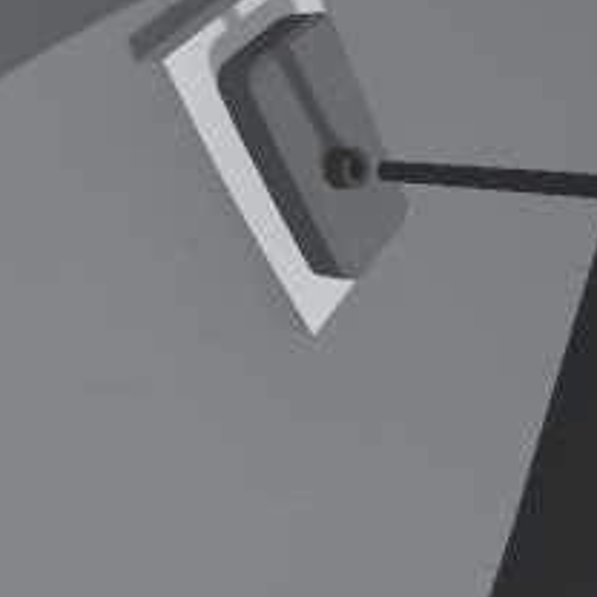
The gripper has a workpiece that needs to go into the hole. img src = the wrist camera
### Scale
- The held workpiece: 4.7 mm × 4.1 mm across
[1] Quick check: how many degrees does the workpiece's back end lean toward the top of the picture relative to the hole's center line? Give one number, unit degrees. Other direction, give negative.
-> 0
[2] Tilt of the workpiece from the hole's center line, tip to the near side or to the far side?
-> Far side
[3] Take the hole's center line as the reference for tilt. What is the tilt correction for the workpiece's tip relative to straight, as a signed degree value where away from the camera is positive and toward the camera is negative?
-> -8°
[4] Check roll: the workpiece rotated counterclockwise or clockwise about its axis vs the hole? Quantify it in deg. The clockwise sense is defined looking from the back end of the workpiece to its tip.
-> Can't tell exactly from this view: probably between 40° clockwise and 7° counterclockwise. A closer look or another angle would help.
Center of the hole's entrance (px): (356, 169)
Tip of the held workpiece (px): (383, 170)
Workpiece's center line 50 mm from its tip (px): (575, 184)
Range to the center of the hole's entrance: 18.3 cm
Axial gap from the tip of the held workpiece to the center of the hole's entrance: 8 mm
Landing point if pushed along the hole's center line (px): (356, 169)
